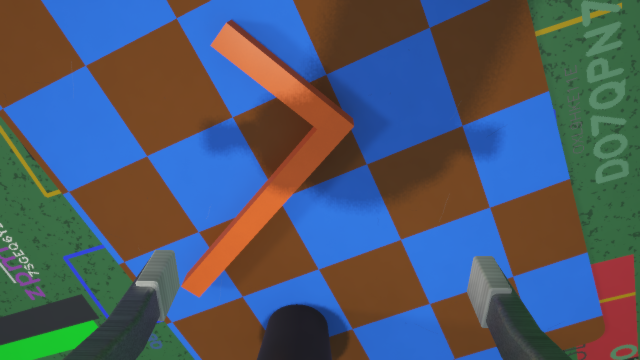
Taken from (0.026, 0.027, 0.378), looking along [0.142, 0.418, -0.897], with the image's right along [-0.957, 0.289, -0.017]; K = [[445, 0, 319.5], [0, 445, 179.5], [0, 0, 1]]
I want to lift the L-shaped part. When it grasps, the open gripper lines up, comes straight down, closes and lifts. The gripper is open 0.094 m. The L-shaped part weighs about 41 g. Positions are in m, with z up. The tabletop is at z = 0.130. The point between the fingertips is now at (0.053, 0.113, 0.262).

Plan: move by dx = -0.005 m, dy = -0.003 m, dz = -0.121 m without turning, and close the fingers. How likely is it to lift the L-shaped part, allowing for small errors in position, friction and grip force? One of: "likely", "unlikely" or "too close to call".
too close to call

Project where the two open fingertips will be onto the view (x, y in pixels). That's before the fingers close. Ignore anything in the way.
(249, 130) and (417, 132)

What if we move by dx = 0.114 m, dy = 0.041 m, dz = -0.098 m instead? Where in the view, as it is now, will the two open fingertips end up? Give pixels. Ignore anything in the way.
(82, 263) and (239, 266)

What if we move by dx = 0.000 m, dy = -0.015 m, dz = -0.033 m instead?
(187, 184) and (438, 188)

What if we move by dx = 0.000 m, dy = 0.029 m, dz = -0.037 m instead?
(232, 267) and (454, 271)

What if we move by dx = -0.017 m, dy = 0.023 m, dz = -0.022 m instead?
(261, 269) and (507, 274)

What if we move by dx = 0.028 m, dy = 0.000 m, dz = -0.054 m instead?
(157, 206) and (371, 210)

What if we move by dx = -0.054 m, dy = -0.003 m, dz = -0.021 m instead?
(334, 189) and (608, 194)

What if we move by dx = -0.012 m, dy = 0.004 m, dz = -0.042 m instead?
(239, 205) and (471, 209)
